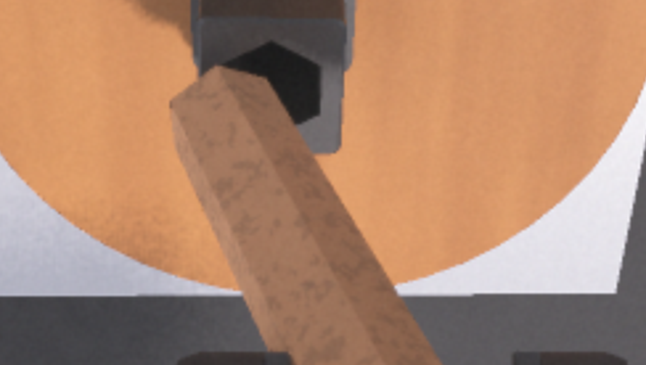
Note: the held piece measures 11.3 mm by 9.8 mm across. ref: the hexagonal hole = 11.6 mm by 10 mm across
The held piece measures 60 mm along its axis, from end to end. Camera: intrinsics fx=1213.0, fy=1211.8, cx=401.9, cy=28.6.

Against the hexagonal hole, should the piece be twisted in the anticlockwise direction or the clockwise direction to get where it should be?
clockwise

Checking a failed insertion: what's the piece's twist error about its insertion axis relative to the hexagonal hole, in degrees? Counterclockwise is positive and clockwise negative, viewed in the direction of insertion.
3.7°

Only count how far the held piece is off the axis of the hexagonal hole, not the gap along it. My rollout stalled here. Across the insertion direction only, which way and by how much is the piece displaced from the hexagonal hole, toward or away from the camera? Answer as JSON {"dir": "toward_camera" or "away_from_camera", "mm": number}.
{"dir": "away_from_camera", "mm": 1.8}

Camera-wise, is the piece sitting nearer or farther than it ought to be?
farther

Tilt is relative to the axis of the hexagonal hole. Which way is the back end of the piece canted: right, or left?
It's canted right.

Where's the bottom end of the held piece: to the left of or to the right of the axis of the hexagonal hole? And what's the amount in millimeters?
left, 4.9 mm

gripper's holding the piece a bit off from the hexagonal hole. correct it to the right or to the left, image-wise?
to the right
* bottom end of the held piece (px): (220, 112)
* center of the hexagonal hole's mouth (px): (271, 90)
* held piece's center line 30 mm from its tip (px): (328, 314)
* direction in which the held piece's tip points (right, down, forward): [-0.40, -0.48, 0.78]
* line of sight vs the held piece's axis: 37.6 degrees
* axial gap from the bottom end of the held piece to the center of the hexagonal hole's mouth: 1.9 mm
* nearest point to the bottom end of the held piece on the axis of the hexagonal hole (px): (270, 100)
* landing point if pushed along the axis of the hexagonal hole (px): (221, 102)
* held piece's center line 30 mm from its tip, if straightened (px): (200, 327)
